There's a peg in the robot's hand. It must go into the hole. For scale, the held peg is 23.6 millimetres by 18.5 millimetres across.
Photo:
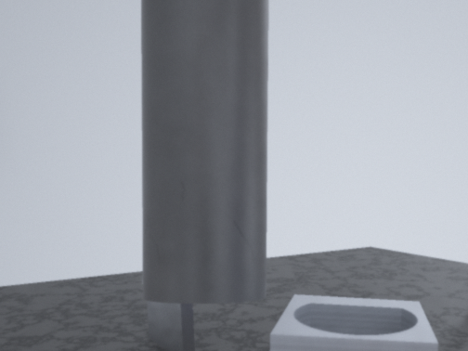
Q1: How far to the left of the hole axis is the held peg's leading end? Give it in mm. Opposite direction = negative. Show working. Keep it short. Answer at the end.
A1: Tip at (206, 297), hole at (356, 315)
Gap along the axis ≈ 2.3 mm
Pushed straight in, it lands at (206, 308)
Its miss has a component of 149.2 px left
Scale that way ≈ 4.93 px/mm
Offset = 149.2 / 4.93 = 30.3 mm
Answer: 30.3
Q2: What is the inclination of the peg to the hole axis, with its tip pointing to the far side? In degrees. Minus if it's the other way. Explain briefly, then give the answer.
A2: If it were straight, the peg would be seen about 76° from end-on
It's seen about 84° from end-on
Its rear end leans 84 - 76 = 8° to the far side, so its tip points to the near side
Answer: -8
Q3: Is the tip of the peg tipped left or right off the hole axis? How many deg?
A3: right, 1°
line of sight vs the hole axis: 74°
